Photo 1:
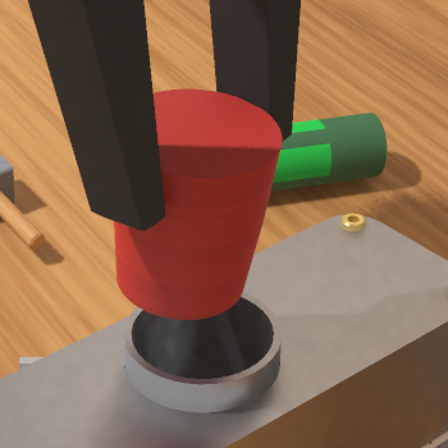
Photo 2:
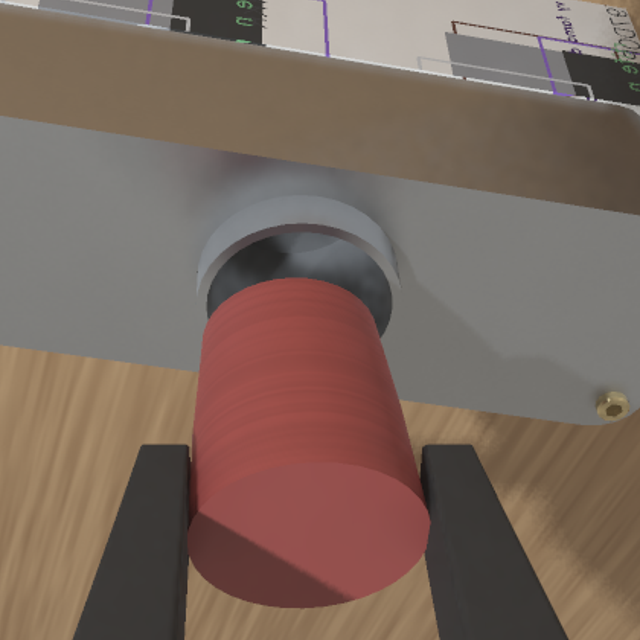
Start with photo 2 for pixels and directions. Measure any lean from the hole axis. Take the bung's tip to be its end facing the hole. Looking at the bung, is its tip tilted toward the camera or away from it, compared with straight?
toward
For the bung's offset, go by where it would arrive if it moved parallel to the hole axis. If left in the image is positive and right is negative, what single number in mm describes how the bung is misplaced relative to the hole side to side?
+2 mm
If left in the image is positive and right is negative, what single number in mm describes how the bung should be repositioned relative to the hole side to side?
-2 mm
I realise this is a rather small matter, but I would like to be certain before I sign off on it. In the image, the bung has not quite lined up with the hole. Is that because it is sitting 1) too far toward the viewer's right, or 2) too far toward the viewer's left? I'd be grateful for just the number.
2
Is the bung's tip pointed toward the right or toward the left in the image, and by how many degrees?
Toward the left, 2.1°
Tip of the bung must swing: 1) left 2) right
2
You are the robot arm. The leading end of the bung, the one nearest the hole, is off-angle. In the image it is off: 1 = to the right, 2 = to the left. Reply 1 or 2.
2
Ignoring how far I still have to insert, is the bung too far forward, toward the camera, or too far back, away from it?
It's too far forward.
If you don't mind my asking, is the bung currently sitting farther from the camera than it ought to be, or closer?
closer
